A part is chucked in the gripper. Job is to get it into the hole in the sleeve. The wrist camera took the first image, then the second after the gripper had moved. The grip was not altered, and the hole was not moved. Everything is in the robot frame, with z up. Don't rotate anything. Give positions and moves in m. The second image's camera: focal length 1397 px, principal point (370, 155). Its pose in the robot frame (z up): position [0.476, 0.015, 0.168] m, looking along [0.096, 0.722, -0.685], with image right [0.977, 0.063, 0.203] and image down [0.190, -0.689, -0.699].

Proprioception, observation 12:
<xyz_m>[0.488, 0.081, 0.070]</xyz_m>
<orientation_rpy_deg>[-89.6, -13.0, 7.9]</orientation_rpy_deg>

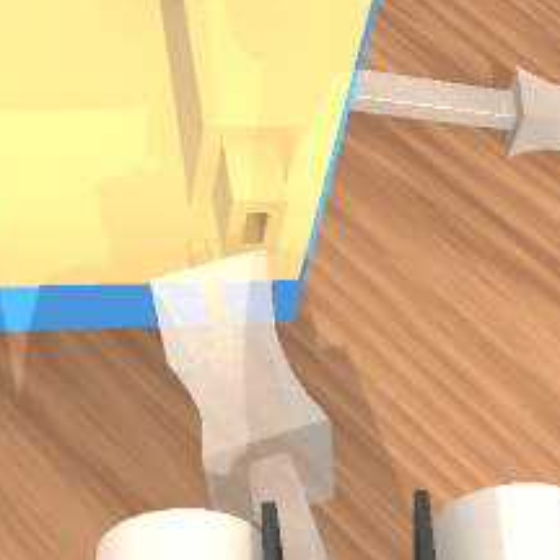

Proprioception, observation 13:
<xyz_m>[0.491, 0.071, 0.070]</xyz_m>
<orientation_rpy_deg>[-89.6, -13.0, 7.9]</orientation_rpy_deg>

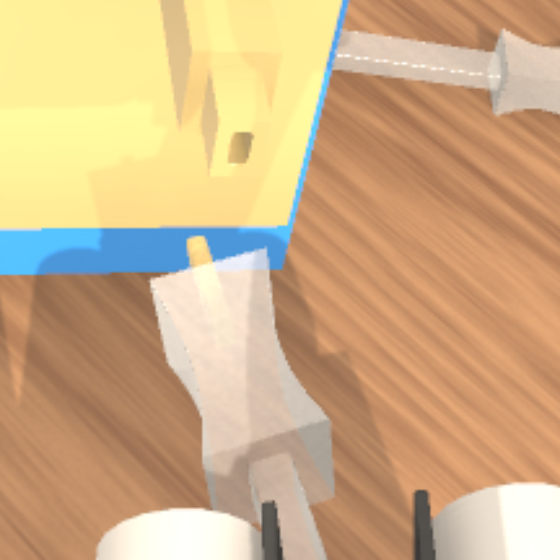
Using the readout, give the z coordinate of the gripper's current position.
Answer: 0.070 m
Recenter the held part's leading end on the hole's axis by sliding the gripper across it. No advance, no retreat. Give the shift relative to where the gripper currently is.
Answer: [0.005, 0.001, 0.003]
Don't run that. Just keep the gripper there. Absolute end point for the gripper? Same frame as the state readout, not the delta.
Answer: [0.491, 0.071, 0.070]
